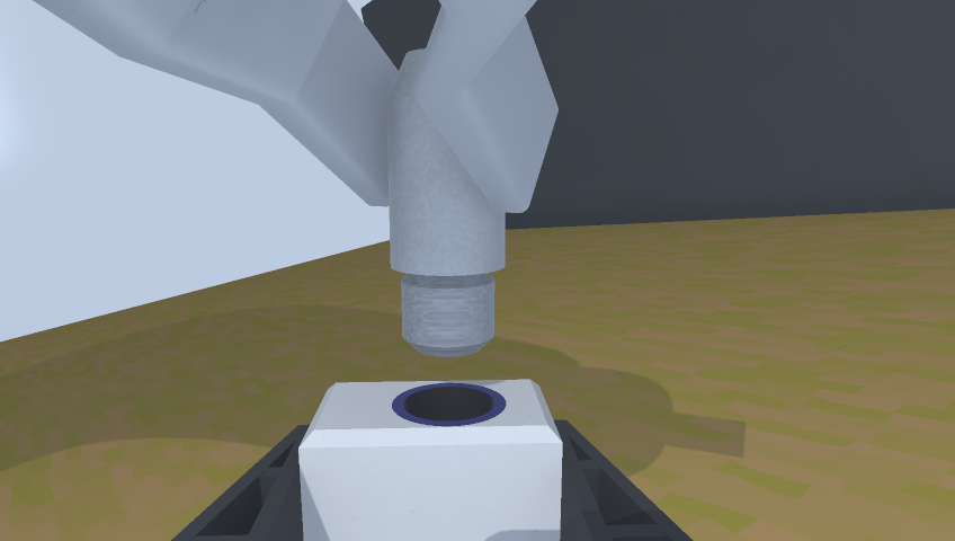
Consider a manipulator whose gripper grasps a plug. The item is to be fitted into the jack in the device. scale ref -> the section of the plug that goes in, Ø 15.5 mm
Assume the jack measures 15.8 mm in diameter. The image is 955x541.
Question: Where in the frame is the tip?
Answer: (448, 347)

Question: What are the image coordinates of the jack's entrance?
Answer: (449, 402)

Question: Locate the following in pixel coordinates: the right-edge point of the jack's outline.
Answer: (494, 402)

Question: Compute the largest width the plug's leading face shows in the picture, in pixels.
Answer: 64 px

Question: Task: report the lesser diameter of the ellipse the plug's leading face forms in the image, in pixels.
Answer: 19 px

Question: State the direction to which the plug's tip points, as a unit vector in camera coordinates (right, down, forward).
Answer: [0.00, 0.98, 0.19]

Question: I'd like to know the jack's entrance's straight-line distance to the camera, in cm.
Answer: 11.3 cm

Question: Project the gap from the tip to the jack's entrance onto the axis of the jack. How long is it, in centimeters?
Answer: 1.0 cm

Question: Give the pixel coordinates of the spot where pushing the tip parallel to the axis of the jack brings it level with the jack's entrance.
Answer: (449, 402)

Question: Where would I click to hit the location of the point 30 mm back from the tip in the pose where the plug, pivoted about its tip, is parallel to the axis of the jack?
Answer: (447, 166)
